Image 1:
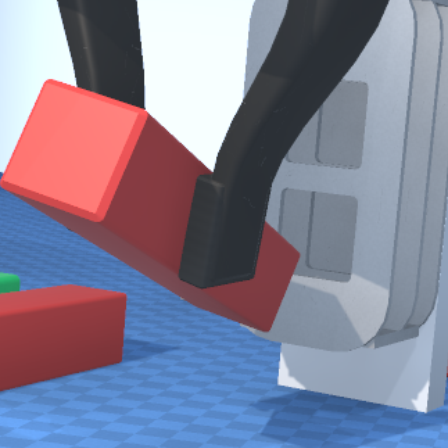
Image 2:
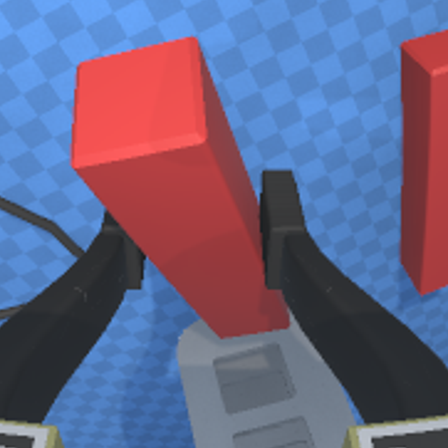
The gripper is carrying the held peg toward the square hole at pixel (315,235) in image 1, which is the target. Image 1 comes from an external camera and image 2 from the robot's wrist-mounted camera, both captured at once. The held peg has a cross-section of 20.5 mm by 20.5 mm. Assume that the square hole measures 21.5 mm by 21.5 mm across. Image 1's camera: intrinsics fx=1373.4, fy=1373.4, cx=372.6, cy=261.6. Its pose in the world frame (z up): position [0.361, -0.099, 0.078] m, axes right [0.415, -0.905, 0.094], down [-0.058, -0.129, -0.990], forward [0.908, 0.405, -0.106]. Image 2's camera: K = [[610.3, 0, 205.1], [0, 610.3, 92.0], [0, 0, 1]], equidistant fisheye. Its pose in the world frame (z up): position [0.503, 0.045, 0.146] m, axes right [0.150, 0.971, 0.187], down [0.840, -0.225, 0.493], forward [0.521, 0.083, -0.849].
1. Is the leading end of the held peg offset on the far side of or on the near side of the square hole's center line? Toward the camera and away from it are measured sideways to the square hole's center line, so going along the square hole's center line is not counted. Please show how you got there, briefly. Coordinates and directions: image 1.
Image 1: tip at (247, 280), square hole at (315, 235)
Image 2: tip at (251, 301), square hole at (253, 377)
Let g be the gap along the axis, d the offset away from image 1's camera, and s the offset downward in image 1
s ≈ 8.9 mm
In image 1 it looks 16.8 mm out along the axis: 0.45 g + 0.89 d - 0.03 s = 16.8
In image 2 it looks 3.4 mm across the axis (right is positive): 0.95 d - 0.31 s = 3.4
Solving: g = 25.1 mm, d = 6.5 mm
So: Far side
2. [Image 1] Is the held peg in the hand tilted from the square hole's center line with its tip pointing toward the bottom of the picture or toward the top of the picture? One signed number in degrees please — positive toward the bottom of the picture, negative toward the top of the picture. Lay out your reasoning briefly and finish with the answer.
Tip at (247, 280)
50 mm back along its center line: (173, 224)
If it were straight, that would be at (124, 297)
The difference has a component of 67.0 px toward the top of the picture
At about 4.98 px/mm, that's 67.0 / 4.98 = 13.5 mm
Its back end leans asin(13.5 / 50) = 16° that way, so its tip points toward the bottom of the picture
So: 16
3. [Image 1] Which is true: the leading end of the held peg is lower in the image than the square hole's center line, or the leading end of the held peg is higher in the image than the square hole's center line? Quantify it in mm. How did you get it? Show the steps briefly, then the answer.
Tip at (247, 280), square hole at (315, 235)
Gap along the axis ≈ 24.7 mm
Pushed straight in, it lands at (296, 273)
Its miss has a component of 35.7 px toward the bottom of the picture
Scale that way ≈ 4.0 px/mm
Offset = 35.7 / 4.0 = 8.9 mm
So: Lower, 8.9 mm
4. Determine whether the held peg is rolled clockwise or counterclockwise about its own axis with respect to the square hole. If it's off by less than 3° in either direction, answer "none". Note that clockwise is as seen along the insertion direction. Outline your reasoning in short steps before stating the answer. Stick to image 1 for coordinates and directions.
Across its tip, its midline runs from (233, 315) to (262, 244)
Matched to the square hole, that would run from (239, 317) to (256, 243)
So it's rolled about 10° clockwise
So: Clockwise
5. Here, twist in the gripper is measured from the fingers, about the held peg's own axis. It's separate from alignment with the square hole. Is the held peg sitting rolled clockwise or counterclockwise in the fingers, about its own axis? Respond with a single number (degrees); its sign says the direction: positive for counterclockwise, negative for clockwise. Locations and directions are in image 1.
4
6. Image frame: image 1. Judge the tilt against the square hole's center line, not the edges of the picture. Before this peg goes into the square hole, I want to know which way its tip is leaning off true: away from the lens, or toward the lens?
Away from the lens
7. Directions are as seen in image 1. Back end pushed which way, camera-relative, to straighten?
Away from the camera.
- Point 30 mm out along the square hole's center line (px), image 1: (256, 240)
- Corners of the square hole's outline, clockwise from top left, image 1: (281, 187), (358, 196), (350, 283), (274, 272)
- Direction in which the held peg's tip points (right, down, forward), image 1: [0.21, 0.24, 0.95]
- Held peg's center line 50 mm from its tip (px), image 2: (210, 230)
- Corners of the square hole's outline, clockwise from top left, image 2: (211, 358), (278, 341), (297, 396), (226, 415)
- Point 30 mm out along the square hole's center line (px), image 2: (242, 321)
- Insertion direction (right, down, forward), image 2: [0.15, 0.84, 0.52]
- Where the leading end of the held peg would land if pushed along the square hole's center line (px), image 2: (258, 348)
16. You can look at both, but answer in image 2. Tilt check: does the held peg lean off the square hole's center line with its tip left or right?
Right
